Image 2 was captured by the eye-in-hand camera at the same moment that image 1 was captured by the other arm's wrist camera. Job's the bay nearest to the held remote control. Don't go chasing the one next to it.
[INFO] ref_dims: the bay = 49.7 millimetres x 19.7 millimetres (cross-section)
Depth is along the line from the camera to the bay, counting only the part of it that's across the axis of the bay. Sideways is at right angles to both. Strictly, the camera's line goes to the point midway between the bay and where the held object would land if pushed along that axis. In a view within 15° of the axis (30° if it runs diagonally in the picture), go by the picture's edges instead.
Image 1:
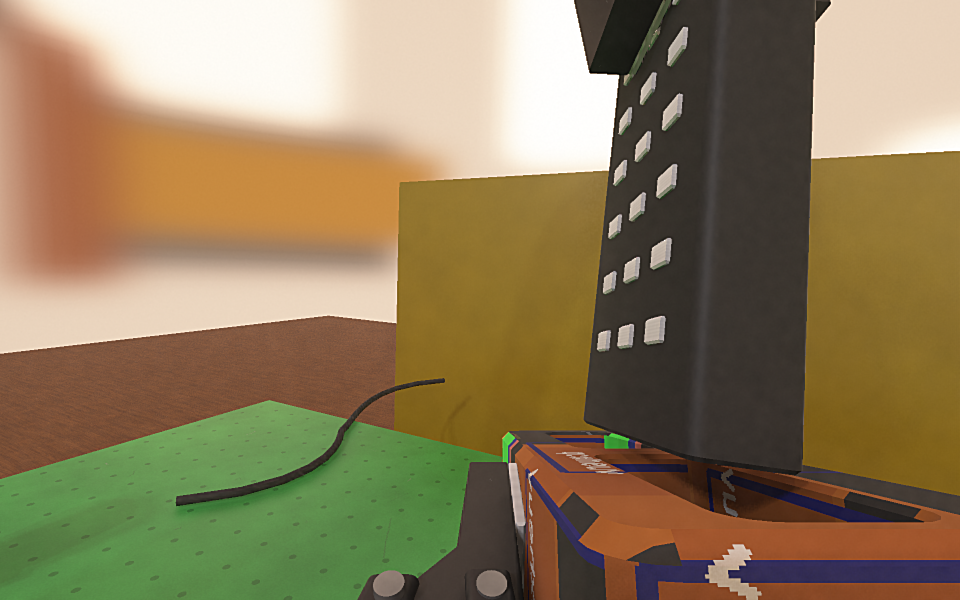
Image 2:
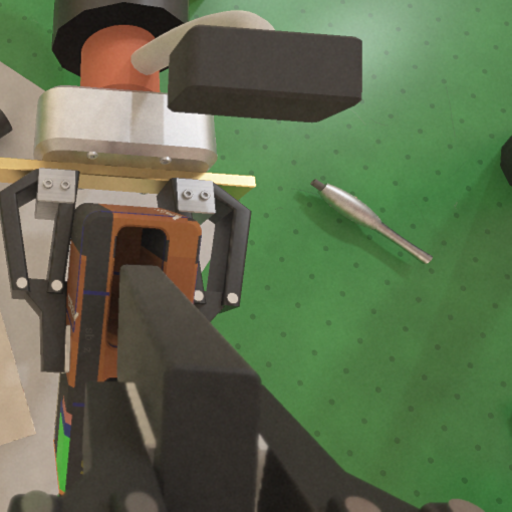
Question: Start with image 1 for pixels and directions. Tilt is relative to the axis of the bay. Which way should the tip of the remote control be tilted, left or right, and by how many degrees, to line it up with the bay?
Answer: Right, 8.5 degrees

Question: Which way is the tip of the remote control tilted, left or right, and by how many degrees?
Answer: Left, 8.5 degrees

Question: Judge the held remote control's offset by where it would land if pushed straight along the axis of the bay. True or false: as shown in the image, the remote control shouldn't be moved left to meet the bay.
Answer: True

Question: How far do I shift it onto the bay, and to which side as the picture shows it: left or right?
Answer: 5.9 mm to the right

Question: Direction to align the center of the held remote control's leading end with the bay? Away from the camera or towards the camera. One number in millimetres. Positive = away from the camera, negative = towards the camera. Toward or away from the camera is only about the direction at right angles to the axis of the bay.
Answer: -10.7

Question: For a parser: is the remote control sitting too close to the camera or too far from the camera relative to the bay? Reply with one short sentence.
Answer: It is too far from the camera.

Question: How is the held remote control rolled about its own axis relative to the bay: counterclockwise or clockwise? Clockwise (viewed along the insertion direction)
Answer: counterclockwise

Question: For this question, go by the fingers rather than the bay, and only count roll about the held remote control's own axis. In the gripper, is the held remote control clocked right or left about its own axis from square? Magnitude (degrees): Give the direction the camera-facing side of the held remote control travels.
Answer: left, 0.3°
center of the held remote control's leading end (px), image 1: (663,442)
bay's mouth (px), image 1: (707,474)
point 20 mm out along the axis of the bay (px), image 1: (693,335)
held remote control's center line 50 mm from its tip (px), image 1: (683,168)
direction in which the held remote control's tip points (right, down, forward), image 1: [-0.14, 0.98, -0.15]
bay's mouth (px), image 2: (136,289)
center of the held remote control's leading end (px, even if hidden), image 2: (138,322)
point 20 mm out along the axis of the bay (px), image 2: (150,305)
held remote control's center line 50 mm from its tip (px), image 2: (158,373)
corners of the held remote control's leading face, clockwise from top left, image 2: (121,265), (159,267), (155,379), (118,377)
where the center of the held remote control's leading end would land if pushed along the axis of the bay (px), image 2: (136,319)
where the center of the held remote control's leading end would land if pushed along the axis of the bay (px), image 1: (664,463)
